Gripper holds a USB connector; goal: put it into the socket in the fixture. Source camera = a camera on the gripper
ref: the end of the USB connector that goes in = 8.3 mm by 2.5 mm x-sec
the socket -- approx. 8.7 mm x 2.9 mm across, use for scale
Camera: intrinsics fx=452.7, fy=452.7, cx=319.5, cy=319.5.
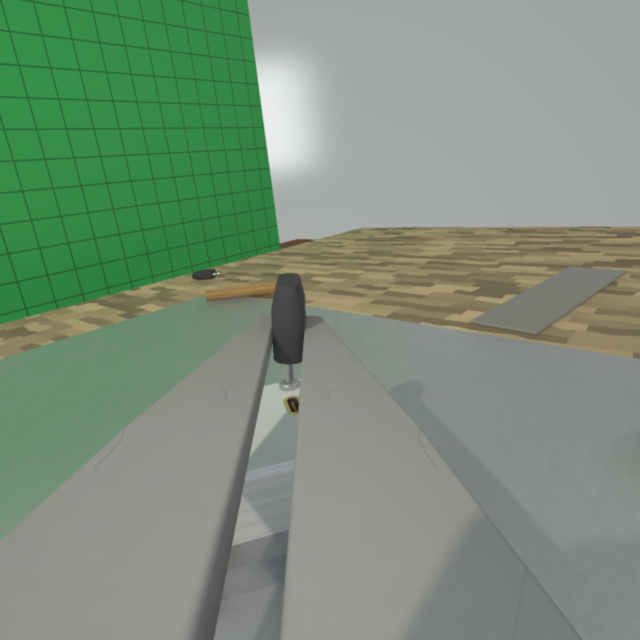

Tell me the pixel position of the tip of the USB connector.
(290, 374)
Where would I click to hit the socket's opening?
(294, 404)
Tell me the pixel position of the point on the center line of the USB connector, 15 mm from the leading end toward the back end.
(289, 322)
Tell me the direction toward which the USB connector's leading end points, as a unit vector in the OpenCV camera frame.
[0.00, 0.92, 0.40]
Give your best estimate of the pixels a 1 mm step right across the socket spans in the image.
3.7
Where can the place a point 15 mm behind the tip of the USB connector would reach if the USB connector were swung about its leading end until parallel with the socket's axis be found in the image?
(283, 320)
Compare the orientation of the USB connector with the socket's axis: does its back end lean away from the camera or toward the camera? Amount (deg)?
6° toward
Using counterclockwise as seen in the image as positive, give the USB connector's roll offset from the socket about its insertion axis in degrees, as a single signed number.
-15
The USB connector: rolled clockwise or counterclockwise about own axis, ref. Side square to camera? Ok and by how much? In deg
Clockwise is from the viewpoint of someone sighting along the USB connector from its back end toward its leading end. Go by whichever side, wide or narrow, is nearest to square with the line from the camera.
4° clockwise
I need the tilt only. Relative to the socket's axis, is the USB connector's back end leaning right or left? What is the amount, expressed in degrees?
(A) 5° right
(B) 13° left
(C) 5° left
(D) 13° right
A
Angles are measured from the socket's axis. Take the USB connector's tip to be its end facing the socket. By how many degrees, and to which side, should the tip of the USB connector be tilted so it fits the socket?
5° to the right
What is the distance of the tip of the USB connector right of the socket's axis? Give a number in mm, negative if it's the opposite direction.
0
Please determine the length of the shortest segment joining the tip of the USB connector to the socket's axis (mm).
1
